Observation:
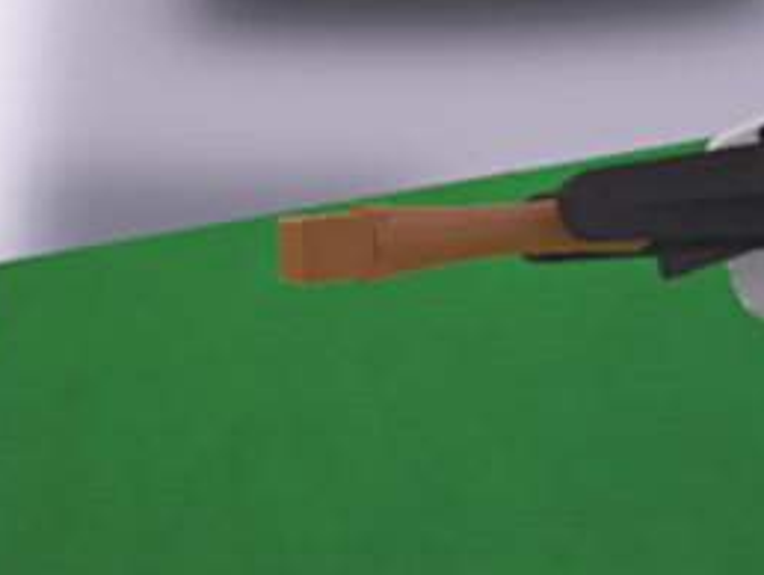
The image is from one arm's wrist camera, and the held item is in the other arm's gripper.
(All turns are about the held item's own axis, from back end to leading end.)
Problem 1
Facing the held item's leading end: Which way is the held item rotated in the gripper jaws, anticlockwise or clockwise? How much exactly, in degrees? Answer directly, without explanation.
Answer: 16 deg clockwise
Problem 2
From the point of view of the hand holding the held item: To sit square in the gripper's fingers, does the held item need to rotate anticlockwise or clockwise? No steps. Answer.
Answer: clockwise
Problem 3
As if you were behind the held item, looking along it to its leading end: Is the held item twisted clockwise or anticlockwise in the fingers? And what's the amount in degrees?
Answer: 16 deg anticlockwise
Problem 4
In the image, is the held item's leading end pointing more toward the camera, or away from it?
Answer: toward
